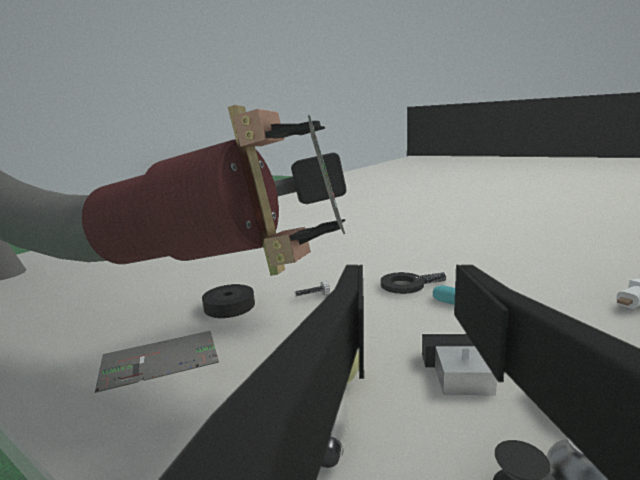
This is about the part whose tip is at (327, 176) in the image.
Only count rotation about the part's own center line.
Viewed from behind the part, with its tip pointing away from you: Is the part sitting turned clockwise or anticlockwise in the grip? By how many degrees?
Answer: clockwise, 4.2°
